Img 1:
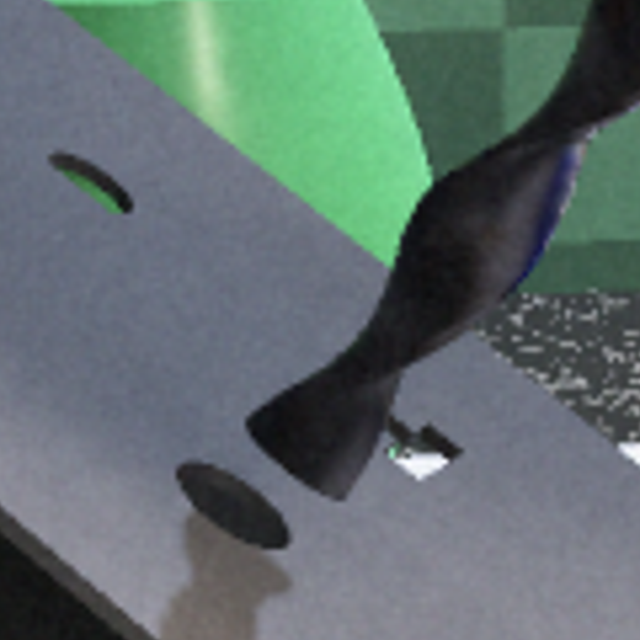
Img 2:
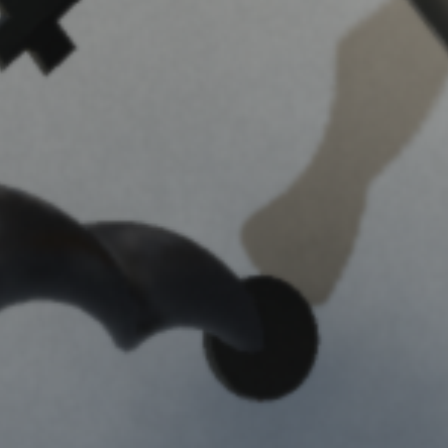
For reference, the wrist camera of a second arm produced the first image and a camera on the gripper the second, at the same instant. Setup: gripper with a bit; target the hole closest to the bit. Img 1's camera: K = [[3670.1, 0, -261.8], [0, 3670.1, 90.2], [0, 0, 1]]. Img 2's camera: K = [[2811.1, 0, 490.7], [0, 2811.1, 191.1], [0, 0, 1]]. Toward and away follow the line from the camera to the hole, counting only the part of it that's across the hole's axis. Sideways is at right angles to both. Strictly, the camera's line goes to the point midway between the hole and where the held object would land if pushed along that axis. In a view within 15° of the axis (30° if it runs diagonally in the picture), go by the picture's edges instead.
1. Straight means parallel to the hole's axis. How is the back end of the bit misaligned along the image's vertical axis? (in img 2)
Tilted up
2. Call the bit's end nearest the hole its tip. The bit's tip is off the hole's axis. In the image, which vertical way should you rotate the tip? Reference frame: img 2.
Up
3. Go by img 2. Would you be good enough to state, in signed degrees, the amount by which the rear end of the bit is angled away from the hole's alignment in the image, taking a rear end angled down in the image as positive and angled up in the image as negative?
-7°
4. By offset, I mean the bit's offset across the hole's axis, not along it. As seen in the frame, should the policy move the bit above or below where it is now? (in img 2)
Below
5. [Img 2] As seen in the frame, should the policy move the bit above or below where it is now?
Below
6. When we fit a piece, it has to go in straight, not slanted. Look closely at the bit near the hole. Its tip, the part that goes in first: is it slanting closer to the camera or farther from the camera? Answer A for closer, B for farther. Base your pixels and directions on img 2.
B
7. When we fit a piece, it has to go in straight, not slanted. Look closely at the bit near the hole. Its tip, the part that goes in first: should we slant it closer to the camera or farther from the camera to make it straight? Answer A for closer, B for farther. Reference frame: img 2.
A
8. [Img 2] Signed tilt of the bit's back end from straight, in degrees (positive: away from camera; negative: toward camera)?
-3°
